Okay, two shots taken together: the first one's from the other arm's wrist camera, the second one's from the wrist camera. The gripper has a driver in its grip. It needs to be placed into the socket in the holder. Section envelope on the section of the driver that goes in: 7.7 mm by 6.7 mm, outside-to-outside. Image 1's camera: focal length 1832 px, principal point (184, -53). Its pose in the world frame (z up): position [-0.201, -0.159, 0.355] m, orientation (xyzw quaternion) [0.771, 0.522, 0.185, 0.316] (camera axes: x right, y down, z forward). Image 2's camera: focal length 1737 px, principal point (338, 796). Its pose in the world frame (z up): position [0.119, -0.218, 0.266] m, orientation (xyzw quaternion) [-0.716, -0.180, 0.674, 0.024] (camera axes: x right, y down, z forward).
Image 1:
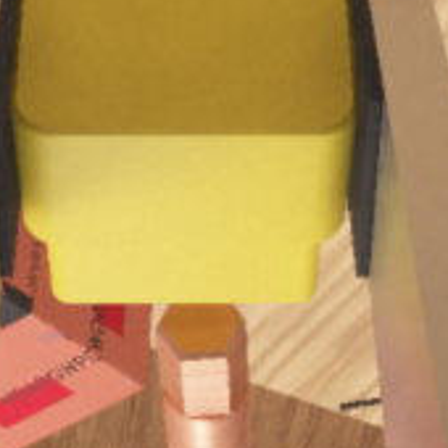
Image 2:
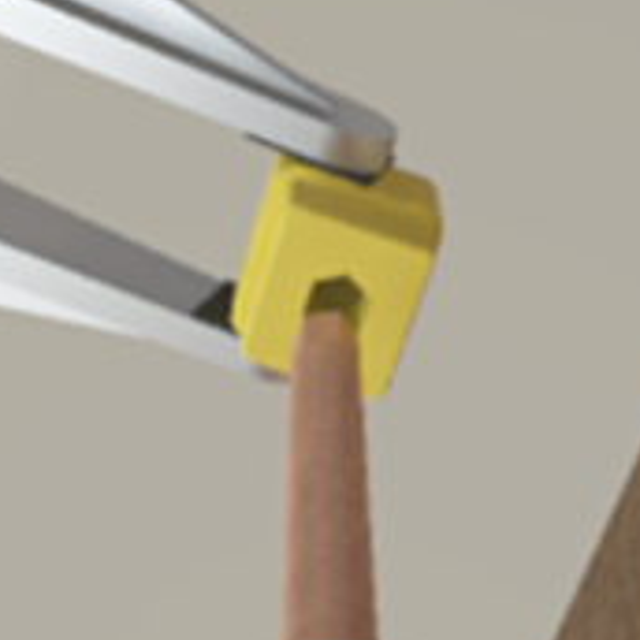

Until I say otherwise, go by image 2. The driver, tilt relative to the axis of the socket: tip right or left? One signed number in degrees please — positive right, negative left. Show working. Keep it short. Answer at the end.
Tip at (325, 341)
50 mm back along its center line: (328, 532)
If it were straight, that would be at (322, 554)
The difference has a component of 6.2 px right
At about 11.16 px/mm, that's 6.2 / 11.16 = 0.6 mm
Its back end leans asin(0.6 / 50) = 1° that way, so its tip points left
Final answer: -1

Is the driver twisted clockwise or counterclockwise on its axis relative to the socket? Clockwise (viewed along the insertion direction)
clockwise

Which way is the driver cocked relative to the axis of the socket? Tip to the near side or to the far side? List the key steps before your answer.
Tip at (325, 341)
50 mm back along its center line: (328, 532)
If it were straight, that would be at (322, 554)
The difference has a component of 22.1 px to the near side
At about 9.94 px/mm, that's 22.1 / 9.94 = 2.2 mm
Its back end leans asin(2.2 / 50) = 3° that way, so its tip points to the far side
Final answer: far side

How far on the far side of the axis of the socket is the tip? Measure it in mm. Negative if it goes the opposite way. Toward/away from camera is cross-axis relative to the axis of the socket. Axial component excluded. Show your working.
Image 2: tip at (325, 341), socket at (336, 306)
Image 1: tip at (200, 321), socket at (184, 200)
Let g be the gap along the axis, d the offset away from image 2's camera, and s the offset to the right in image 2
s ≈ -1.3 mm
In image 2 it looks 3.7 mm out along the axis: 0.35 g + 0.93 d + 0.01 s = 3.7
In image 1 it looks 10.1 mm out along the axis: 0.56 g - 0.26 d - 0.79 s = 10.1
Solving: g = 15.4 mm, d = -1.8 mm
Final answer: -1.8
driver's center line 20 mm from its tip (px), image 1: (209, 434)
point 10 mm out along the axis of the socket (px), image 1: (184, 268)
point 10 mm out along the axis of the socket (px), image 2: (336, 338)
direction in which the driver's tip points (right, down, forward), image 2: [-0.01, -0.56, 0.83]
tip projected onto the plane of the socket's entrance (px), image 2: (326, 291)
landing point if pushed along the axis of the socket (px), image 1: (202, 219)

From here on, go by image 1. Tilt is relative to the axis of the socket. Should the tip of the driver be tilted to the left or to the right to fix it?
The tip should be tilted to the right.
